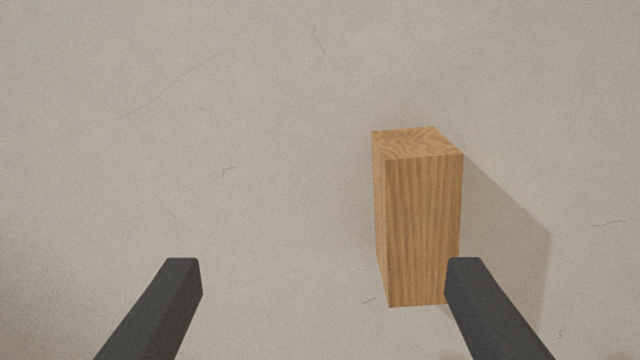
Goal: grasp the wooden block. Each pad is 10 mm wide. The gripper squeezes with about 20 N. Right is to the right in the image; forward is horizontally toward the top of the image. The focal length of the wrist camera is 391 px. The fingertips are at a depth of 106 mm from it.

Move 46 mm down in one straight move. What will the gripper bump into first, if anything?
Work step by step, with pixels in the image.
Path of the gripper's tip: (323, 276) to (322, 204)
Height above the table: 68 mm to 22 mm
After 31 mm, a finger hits the wooden block at (424, 206).
Answer: The wooden block
